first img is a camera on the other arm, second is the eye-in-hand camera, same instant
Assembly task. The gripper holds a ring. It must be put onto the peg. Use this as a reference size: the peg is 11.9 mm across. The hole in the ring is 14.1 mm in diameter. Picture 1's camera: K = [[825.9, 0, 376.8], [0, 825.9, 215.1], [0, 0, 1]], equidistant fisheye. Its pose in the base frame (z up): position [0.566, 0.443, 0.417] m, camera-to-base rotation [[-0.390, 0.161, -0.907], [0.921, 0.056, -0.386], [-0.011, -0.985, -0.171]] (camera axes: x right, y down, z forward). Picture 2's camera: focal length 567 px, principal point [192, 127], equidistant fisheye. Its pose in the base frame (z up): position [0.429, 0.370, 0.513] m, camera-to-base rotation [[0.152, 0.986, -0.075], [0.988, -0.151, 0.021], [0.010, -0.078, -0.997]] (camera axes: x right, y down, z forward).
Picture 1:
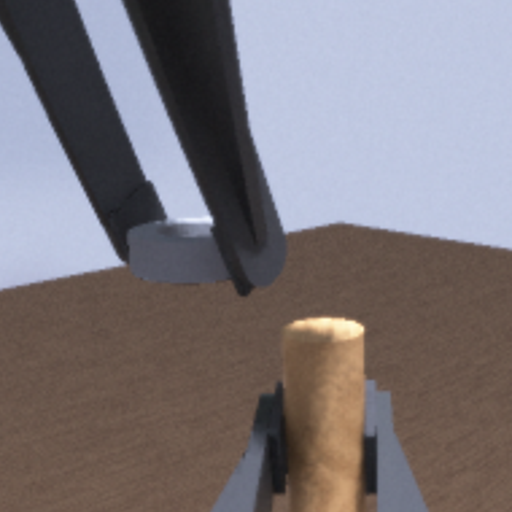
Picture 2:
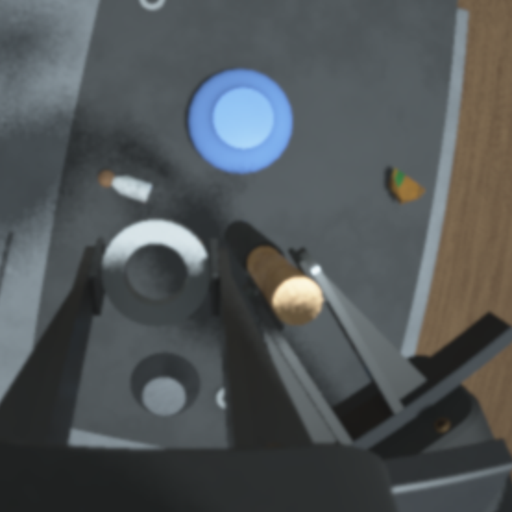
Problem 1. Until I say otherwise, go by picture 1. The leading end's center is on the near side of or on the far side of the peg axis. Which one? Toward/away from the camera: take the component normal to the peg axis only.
Far side
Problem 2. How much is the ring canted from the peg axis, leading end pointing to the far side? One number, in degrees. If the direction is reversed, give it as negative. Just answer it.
0
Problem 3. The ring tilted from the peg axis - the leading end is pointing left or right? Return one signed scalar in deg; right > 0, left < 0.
0
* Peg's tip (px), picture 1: [322, 330]
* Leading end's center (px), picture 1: [197, 267]
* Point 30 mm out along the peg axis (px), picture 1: [317, 120]
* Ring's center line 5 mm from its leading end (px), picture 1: [195, 239]
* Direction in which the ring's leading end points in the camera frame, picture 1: [0.00, 0.99, 0.17]
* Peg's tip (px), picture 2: [298, 301]
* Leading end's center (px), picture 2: [157, 269]
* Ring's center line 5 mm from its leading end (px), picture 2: [156, 273]
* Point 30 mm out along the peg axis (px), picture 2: [327, 335]
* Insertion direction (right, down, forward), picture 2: [-0.01, 0.09, 1.00]
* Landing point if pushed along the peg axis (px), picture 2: [158, 267]
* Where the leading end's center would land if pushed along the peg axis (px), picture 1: [198, 287]
